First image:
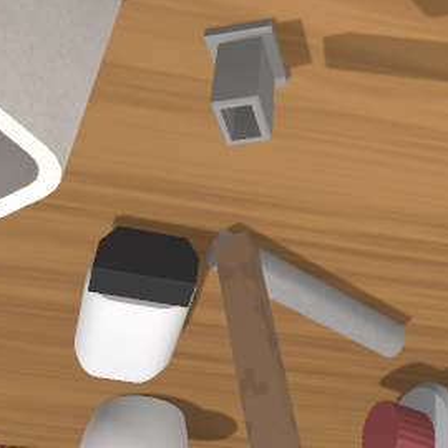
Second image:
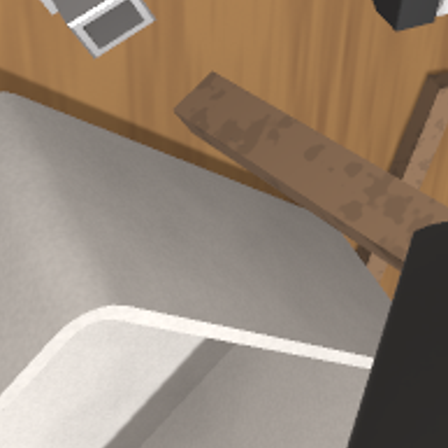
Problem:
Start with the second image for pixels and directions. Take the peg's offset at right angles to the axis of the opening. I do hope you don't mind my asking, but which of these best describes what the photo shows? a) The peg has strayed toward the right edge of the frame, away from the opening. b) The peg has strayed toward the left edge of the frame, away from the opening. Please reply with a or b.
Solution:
a
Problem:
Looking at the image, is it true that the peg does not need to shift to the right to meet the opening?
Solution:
Yes
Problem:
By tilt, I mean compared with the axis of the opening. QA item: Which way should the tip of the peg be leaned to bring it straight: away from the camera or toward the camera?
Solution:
The tip should be leaned 12° toward the camera.
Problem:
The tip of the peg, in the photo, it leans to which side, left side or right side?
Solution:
left
